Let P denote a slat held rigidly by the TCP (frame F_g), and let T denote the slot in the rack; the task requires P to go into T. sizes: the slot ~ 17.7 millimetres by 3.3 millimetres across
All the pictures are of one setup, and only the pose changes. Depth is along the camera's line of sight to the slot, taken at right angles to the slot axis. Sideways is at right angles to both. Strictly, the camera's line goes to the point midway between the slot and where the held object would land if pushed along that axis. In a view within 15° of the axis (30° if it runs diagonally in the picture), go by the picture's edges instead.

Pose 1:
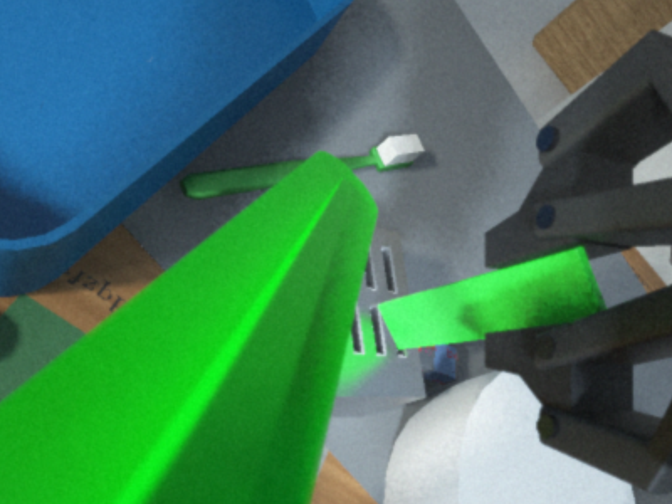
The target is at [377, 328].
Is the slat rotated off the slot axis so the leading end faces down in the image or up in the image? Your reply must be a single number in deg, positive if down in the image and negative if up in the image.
-8

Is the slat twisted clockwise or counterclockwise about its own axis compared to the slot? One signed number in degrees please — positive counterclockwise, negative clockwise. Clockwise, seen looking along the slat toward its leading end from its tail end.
30

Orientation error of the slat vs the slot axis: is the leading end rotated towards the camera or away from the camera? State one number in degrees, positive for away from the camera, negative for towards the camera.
16

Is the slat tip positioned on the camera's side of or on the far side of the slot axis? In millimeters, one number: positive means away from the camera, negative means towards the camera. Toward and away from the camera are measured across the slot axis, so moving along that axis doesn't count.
2.4

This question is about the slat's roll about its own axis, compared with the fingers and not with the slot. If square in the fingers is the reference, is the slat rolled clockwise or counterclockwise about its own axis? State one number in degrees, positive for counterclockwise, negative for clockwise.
30

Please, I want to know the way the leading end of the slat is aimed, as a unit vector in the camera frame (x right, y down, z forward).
[-0.39, 0.00, 0.92]

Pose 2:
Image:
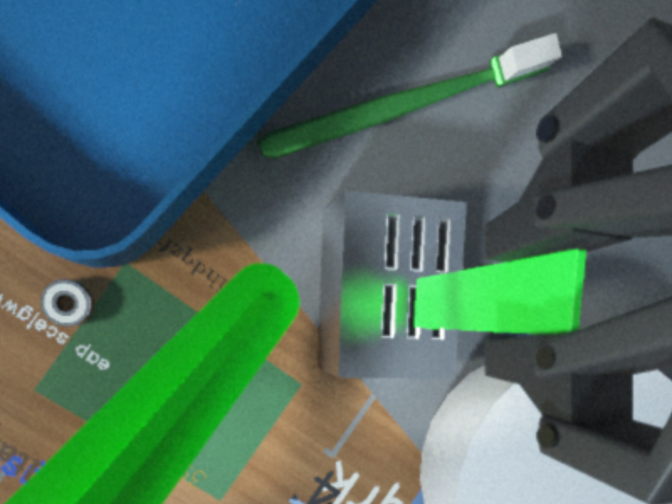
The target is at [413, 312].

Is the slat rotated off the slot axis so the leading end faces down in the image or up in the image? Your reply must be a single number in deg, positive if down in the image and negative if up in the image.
0

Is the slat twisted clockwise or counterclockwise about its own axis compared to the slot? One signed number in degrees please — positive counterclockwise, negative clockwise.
0

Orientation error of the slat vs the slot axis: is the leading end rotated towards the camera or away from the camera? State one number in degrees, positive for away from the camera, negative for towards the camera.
0

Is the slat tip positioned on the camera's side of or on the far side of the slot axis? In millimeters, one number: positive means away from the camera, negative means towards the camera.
-0.8

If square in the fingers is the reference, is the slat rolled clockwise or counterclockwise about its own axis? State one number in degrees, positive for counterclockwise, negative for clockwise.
0

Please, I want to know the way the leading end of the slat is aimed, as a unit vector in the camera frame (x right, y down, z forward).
[-0.22, -0.12, 0.97]

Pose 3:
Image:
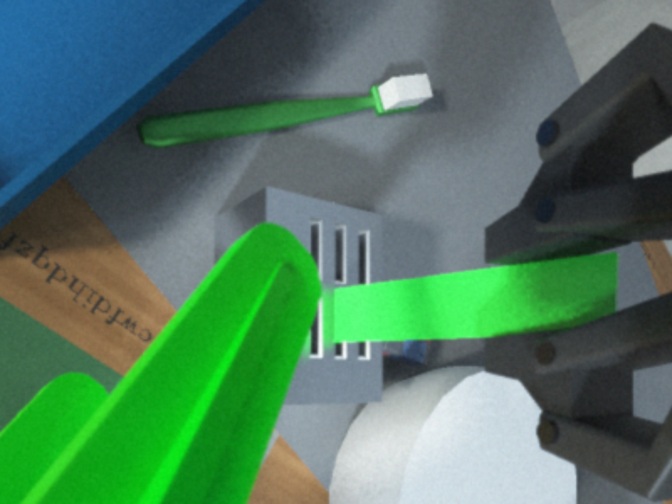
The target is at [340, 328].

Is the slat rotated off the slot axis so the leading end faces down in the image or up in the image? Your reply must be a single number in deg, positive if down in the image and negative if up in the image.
-3

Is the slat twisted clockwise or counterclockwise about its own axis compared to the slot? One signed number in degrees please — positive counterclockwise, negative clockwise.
0

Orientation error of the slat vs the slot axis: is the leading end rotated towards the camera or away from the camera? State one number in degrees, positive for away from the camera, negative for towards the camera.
-8

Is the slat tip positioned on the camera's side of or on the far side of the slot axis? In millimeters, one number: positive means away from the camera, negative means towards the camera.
-1.4

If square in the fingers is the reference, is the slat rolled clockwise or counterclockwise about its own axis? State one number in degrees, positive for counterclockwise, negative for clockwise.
0

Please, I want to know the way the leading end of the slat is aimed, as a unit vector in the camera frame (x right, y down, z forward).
[-0.71, -0.03, 0.70]

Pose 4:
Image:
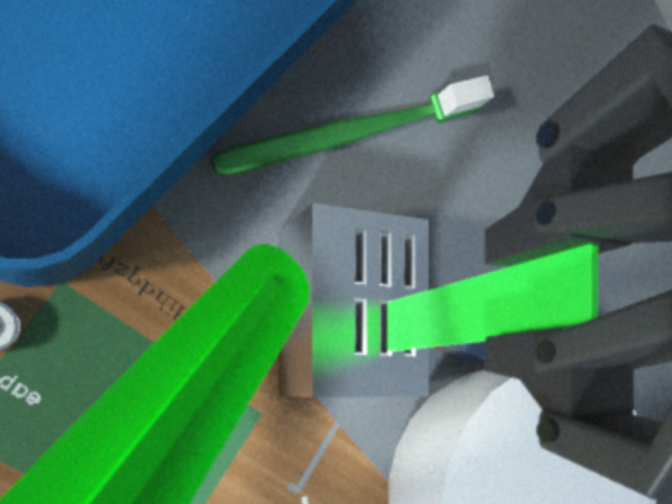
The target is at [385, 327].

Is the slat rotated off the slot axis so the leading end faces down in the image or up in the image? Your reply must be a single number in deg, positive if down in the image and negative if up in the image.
0

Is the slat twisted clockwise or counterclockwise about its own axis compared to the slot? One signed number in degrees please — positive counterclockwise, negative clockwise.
0

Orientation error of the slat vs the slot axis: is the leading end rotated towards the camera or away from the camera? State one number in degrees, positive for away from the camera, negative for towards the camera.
0

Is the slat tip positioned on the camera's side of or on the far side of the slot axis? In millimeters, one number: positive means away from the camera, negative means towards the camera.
0.0

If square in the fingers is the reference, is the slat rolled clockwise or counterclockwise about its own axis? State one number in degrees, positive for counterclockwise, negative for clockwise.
0

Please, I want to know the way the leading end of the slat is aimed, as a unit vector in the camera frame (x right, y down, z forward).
[-0.39, 0.00, 0.92]

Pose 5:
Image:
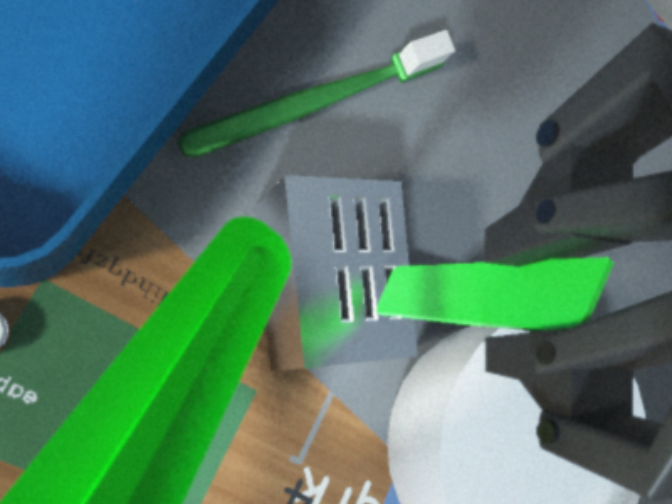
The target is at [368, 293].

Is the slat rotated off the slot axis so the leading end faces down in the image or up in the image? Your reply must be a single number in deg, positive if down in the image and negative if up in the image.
-10

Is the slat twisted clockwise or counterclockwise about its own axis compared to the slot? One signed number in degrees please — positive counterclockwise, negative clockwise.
-28

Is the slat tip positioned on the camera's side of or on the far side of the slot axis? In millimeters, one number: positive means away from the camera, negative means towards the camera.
1.8

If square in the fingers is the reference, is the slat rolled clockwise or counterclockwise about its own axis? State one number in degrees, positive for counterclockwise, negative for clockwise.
-22

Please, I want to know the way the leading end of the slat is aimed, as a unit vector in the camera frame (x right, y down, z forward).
[-0.42, -0.17, 0.89]
